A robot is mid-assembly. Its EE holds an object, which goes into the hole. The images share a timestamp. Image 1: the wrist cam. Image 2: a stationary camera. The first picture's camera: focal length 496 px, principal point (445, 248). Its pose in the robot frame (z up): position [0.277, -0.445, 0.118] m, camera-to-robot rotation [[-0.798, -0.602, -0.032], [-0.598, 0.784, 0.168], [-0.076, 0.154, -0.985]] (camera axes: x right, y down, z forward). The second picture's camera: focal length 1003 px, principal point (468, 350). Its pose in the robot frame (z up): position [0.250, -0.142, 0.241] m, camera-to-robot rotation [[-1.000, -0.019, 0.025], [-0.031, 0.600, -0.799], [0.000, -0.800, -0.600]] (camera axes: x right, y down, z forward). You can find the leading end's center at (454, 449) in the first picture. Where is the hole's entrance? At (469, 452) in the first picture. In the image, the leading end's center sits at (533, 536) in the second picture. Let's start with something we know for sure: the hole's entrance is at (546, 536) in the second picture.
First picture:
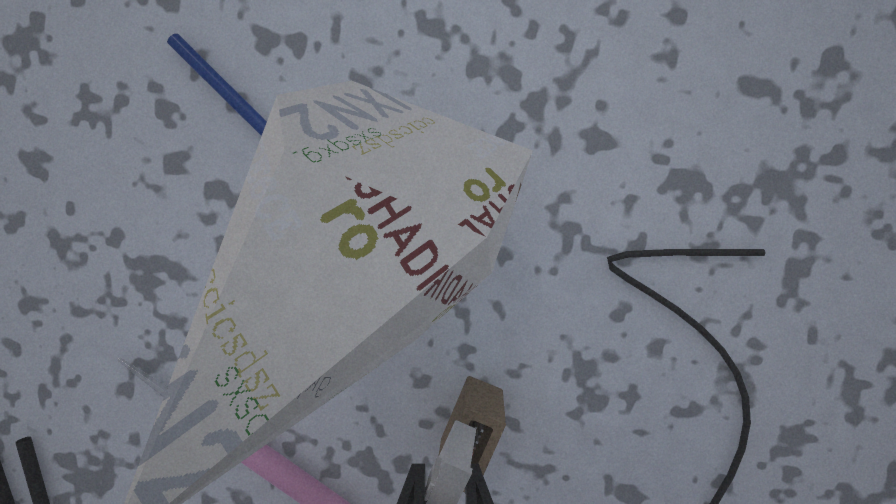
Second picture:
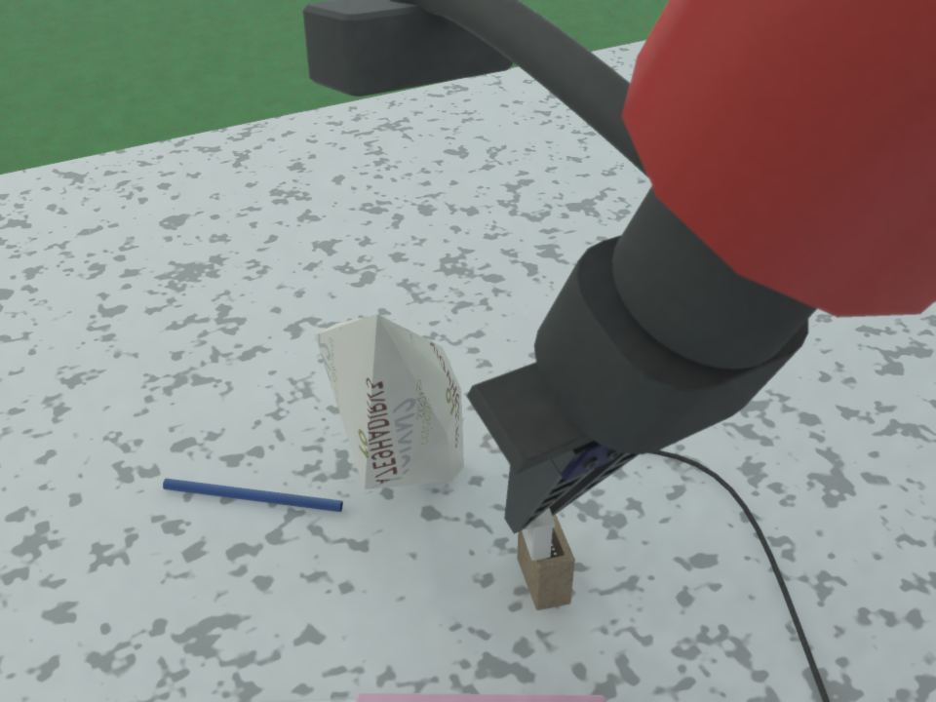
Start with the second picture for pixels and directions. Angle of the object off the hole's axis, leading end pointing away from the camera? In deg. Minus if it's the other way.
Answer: 6.8
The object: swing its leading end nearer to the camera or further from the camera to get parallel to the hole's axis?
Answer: nearer
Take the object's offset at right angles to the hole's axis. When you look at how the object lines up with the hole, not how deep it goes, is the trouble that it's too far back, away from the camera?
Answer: No
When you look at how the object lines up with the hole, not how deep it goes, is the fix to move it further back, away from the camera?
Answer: Yes
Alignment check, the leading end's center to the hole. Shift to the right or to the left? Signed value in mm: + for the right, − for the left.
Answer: 4.3
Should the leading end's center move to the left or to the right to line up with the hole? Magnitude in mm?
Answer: 4.3 mm right
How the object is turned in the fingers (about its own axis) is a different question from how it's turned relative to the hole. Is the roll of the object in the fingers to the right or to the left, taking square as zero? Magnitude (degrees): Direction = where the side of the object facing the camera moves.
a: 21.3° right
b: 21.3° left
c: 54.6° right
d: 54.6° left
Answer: b
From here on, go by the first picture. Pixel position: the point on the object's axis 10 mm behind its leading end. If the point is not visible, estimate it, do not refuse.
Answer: (449, 473)
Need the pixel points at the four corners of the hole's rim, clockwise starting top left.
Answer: (471, 419), (493, 428), (468, 485), (446, 476)
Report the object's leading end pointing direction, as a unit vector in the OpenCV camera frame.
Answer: [0.15, -0.24, 0.96]
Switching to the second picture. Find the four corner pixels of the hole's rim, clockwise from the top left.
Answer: (528, 517), (547, 513), (565, 555), (544, 559)
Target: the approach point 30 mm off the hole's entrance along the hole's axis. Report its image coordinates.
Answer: (550, 472)
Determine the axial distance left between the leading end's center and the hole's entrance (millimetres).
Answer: 1.2
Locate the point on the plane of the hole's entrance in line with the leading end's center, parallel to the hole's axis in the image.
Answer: (533, 539)
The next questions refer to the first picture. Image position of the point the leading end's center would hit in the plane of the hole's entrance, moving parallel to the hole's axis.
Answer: (454, 447)
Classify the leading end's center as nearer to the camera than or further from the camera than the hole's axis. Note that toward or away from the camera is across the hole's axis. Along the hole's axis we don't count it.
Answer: nearer
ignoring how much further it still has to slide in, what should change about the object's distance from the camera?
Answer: make it farther
